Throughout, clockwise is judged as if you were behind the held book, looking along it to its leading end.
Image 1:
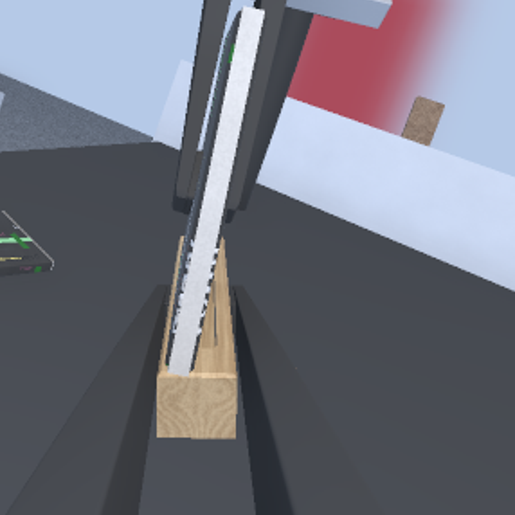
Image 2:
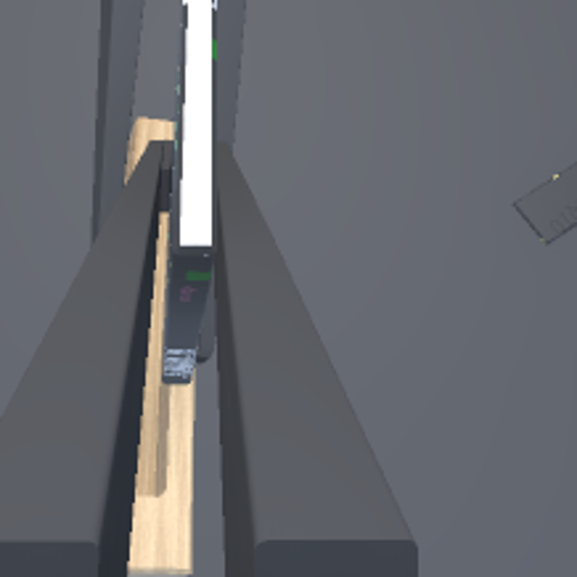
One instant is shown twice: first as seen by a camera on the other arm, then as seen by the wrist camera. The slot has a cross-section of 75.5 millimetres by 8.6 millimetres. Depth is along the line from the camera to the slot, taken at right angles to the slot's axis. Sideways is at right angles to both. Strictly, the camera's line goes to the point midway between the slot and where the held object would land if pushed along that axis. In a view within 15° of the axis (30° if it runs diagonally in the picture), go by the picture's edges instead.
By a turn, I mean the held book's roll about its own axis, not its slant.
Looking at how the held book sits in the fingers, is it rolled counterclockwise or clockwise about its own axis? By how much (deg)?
0°
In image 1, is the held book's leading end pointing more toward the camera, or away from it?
away
